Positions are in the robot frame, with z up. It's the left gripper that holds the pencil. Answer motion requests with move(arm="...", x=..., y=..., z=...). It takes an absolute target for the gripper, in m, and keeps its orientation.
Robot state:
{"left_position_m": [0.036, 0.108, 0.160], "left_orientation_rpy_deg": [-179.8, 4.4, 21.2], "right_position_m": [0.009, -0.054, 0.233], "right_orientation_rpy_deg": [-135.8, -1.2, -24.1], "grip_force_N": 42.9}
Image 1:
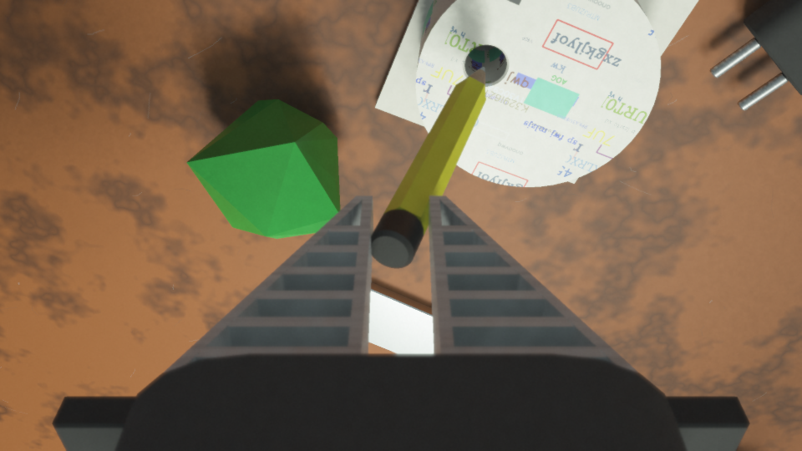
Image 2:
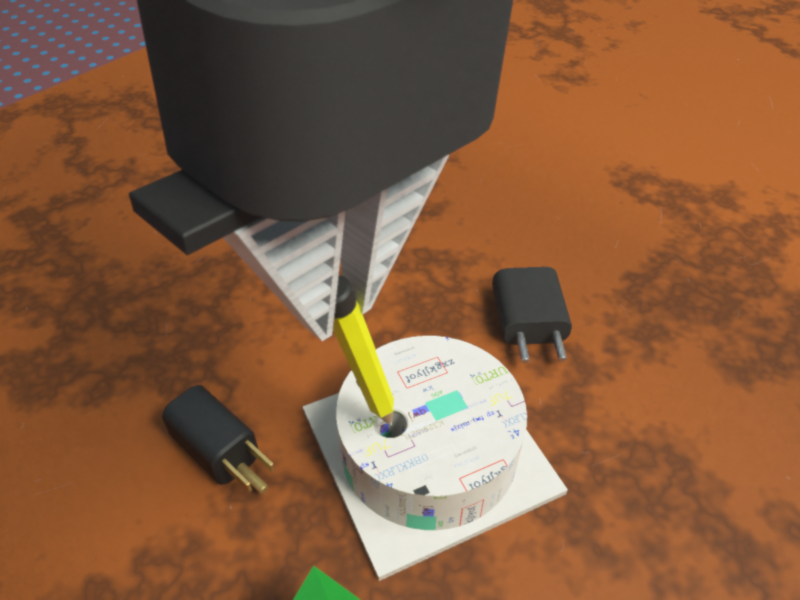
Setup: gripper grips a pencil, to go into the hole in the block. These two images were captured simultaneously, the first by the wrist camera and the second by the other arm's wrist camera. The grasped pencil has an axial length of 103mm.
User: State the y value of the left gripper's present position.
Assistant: 0.108 m
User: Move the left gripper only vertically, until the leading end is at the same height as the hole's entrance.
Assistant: move(arm="left", x=0.036, y=0.108, z=0.160)
